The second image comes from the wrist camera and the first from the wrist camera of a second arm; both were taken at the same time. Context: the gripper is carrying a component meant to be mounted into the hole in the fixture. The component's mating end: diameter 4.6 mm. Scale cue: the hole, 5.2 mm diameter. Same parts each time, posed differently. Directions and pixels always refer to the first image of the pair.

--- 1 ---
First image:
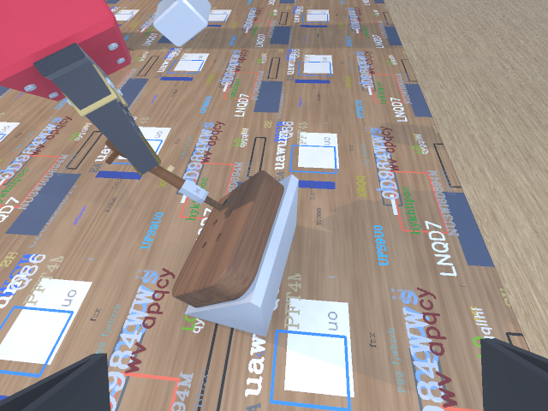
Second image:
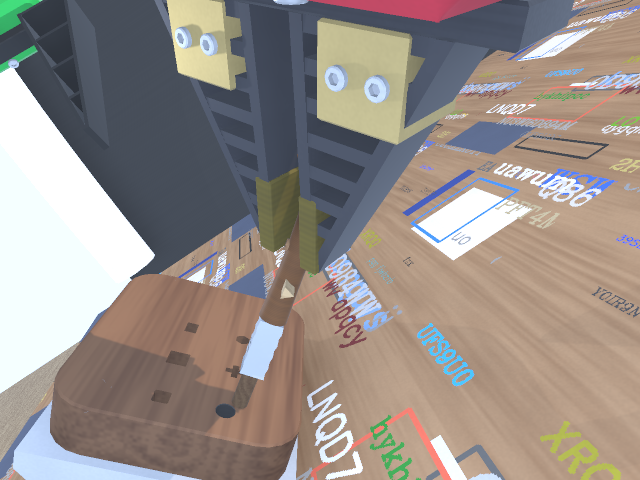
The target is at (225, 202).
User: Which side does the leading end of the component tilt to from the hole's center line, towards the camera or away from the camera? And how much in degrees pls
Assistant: 3° towards

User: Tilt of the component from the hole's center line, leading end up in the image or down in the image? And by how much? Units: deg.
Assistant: 4° up

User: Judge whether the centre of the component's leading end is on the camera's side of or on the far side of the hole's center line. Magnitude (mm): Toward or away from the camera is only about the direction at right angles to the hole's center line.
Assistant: 0.6 mm to the far side

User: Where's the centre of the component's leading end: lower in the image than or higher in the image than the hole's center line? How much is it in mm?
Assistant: 5.0 mm lower

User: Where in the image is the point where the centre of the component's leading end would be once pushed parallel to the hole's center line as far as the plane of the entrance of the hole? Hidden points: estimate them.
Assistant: (220, 207)

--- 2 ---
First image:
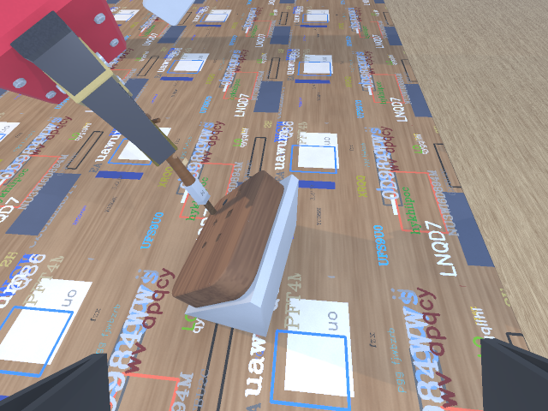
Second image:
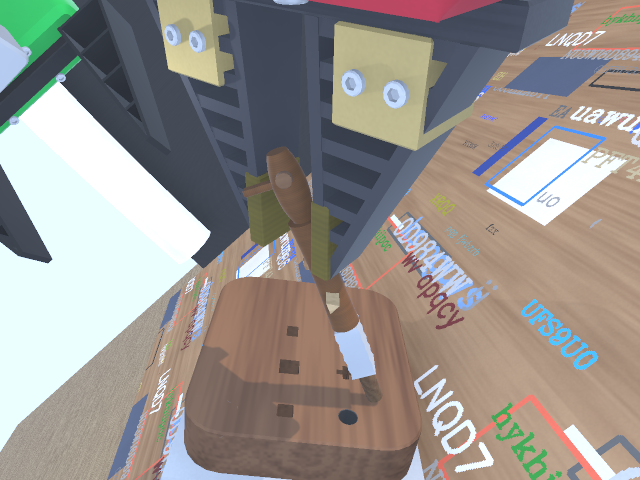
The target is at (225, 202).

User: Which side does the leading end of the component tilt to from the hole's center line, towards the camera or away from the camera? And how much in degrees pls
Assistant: 21° away

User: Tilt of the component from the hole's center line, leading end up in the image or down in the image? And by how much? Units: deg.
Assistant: 16° down

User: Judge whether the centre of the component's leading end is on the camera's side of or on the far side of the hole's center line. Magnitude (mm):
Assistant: 2.8 mm to the far side

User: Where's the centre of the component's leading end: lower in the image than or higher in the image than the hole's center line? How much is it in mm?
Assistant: 10.4 mm lower

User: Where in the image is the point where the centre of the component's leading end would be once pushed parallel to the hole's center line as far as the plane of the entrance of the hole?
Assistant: (215, 213)

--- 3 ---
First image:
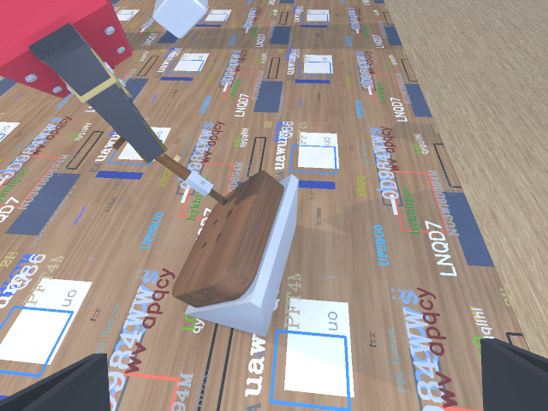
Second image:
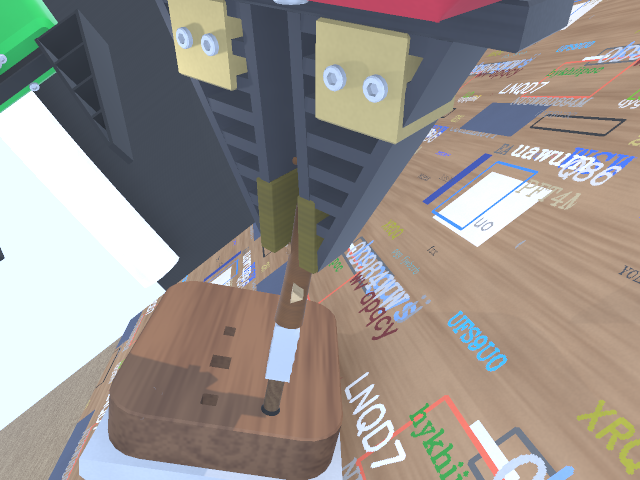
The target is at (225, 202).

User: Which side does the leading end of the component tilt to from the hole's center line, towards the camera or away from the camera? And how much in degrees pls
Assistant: 0°

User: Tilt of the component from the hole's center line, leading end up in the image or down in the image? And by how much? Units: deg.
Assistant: 0°

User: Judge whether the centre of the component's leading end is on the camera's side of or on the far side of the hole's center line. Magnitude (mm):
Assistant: 0.0 mm

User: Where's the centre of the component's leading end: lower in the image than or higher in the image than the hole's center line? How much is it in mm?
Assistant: 0.0 mm

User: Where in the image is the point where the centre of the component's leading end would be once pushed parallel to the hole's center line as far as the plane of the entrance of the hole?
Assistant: (225, 202)
